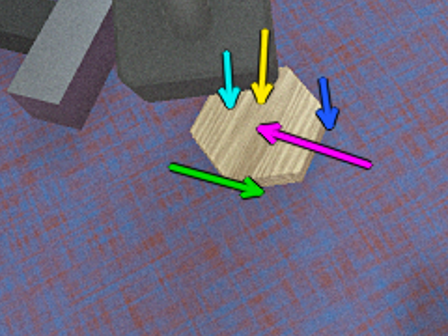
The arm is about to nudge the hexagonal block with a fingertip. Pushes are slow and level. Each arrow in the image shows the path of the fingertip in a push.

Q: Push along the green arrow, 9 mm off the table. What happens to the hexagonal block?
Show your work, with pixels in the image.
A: The push goes from (171, 166) to (259, 191).
In the image, it goes mostly right.
The center of mass is at (260, 127).
The push's line passes below the center of mass.
Pushing right, below the center of mass, turns it counterclockwise.
Answer: It slides, and turns counterclockwise by about 20° (seen from above).
